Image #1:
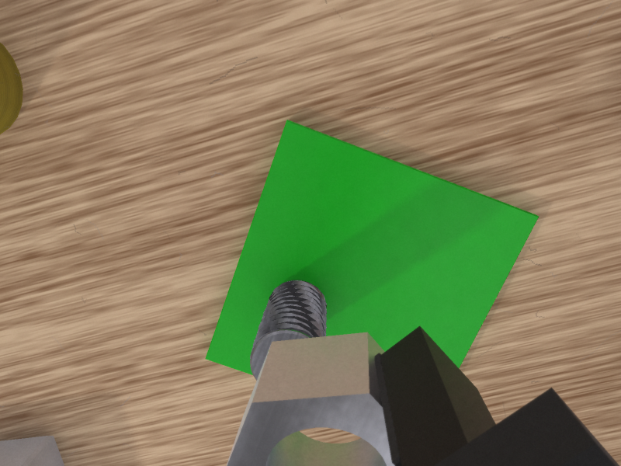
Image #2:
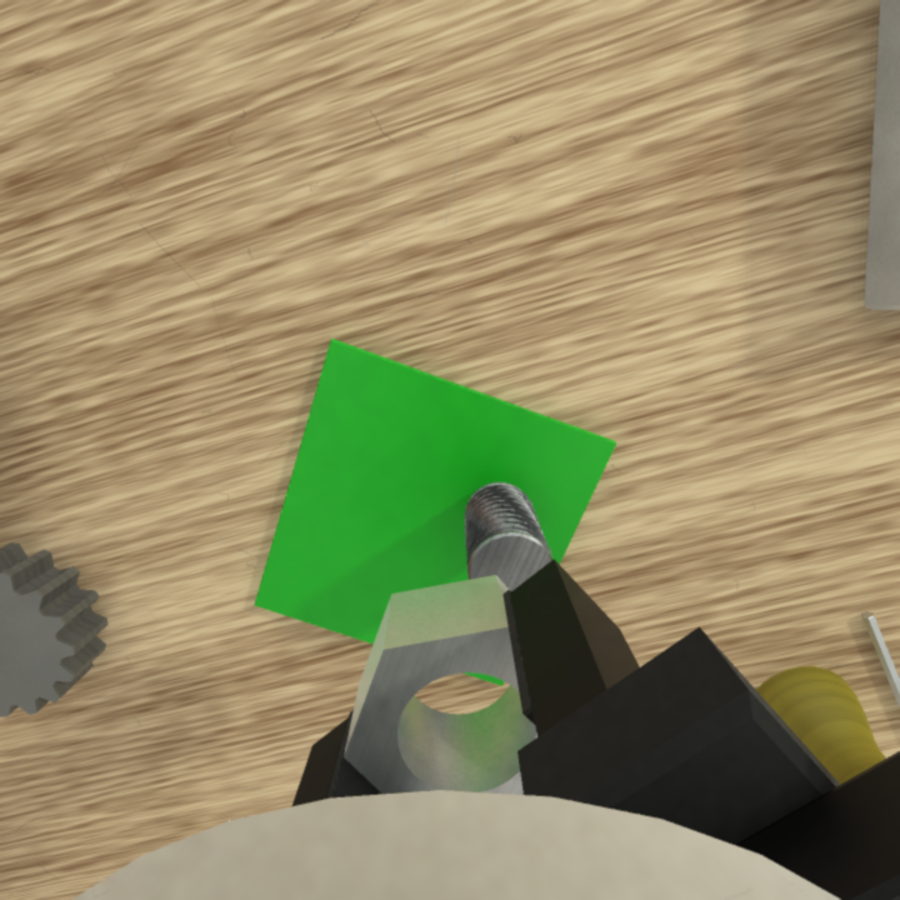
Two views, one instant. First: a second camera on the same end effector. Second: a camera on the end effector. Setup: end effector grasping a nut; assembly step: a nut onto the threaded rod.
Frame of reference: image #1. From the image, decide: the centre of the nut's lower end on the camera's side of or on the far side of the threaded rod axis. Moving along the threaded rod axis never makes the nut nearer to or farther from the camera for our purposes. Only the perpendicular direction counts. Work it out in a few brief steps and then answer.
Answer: Image #1: leading end at (332, 403), threaded rod at (286, 365)
Image #2: leading end at (459, 664), threaded rod at (511, 573)
Let g be the gap along the axis, d the offset away from image #1's camera, and s the offset to the right in image #1
s ≈ 11.1 mm
In image #1 it looks 5.9 mm out along the axis: 0.54 g + 0.84 d - 0.07 s = 5.9
In image #2 it looks 14.0 mm out along the axis: 0.49 g - 0.83 d - 0.26 s = 14.0
Solving: g = 22.9 mm, d = -6.8 mm
=> camera's side
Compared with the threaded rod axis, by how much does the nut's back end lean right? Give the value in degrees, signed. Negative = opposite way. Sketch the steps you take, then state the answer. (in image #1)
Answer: Leading end at (332, 403)
10 mm back along its center line: (329, 443)
If it were straight, that would be at (332, 439)
The difference has a component of 2.9 px left
At about 5.54 px/mm, that's 2.9 / 5.54 = 0.5 mm
Its back end leans asin(0.5 / 10) = 3° that way, so its leading end points right
=> -3
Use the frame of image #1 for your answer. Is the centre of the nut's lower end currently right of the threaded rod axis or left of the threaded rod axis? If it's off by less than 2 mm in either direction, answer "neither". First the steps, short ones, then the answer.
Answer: Leading end at (332, 403), threaded rod at (286, 365)
Gap along the axis ≈ 22.7 mm
Pushed straight on, it lands at (332, 345)
Its miss has a component of 43.6 px right
Scale that way ≈ 3.93 px/mm
Offset = 43.6 / 3.93 = 11.1 mm
=> right
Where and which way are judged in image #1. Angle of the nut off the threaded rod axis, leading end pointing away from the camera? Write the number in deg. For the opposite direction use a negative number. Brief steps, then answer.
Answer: If it were straight, the nut would be seen about 37° from end-on
It's seen about 41° from end-on
Its back end leans 41 - 37 = 4° away from the camera, so its leading end points towards the camera
=> -4
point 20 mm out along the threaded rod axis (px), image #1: (277, 417)
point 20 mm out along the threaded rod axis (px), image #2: (523, 628)
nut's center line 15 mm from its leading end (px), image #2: (465, 725)
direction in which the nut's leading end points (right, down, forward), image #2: [-0.03, -0.19, 0.98]
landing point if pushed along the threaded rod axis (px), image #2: (458, 596)
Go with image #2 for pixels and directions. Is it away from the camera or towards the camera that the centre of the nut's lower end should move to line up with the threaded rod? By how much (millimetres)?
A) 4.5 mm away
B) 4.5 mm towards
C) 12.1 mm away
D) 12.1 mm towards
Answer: B
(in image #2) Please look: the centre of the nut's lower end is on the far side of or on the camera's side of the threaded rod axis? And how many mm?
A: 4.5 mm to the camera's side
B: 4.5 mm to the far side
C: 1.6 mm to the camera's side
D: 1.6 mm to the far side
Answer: B
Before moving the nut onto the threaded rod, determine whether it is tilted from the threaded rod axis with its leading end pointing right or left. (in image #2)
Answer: left
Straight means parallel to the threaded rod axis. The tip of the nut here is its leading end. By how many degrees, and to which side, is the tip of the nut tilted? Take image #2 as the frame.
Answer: 4° to the left
